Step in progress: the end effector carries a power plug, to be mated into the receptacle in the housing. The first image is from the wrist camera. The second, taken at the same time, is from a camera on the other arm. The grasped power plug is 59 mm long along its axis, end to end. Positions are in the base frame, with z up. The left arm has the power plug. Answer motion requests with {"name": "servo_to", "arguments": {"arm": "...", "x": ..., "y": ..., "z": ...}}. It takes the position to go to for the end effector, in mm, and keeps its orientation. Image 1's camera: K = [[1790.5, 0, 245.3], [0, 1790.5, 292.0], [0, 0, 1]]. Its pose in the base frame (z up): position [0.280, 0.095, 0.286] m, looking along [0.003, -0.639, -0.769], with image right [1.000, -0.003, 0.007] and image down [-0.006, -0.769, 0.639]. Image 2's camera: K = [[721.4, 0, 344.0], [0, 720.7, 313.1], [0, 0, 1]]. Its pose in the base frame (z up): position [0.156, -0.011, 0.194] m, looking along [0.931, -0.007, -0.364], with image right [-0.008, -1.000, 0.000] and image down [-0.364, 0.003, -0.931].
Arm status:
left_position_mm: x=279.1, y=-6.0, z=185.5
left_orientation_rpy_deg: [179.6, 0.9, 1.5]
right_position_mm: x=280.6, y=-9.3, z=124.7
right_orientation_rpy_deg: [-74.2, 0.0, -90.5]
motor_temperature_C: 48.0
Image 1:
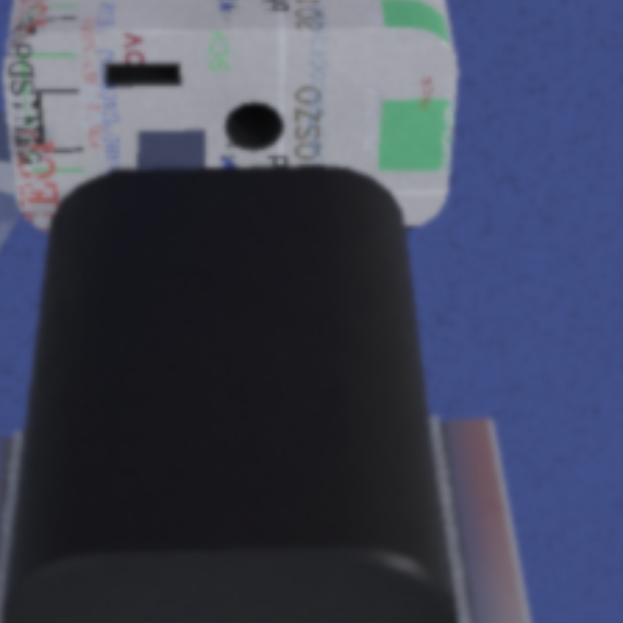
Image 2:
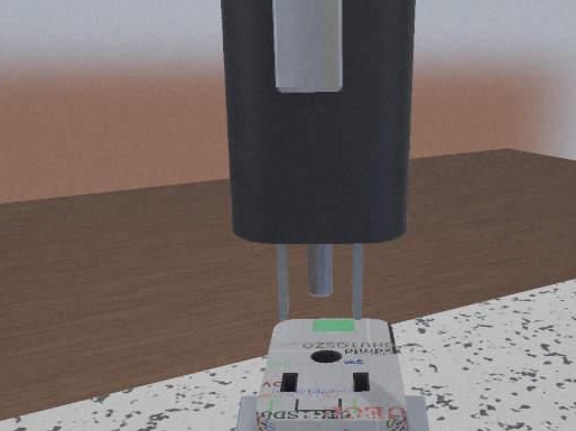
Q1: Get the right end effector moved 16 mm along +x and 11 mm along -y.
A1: {"name": "servo_to", "arguments": {"arm": "right", "x": 296.6, "y": -20.3, "z": 124.7}}

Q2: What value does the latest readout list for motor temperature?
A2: 48.0 C
